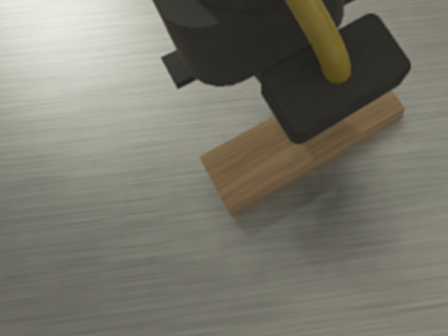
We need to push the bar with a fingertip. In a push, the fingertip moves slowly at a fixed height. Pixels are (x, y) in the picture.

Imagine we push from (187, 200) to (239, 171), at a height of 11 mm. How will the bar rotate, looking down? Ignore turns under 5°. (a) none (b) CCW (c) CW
a
